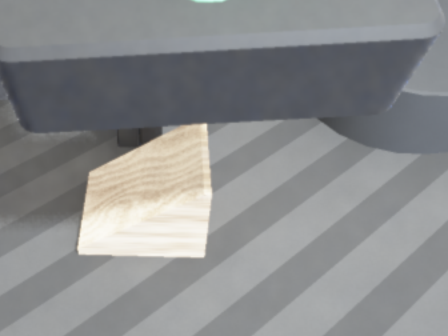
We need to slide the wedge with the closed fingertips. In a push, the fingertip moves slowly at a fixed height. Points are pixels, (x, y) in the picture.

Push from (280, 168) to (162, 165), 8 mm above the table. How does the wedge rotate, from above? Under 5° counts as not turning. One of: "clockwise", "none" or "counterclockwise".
counterclockwise
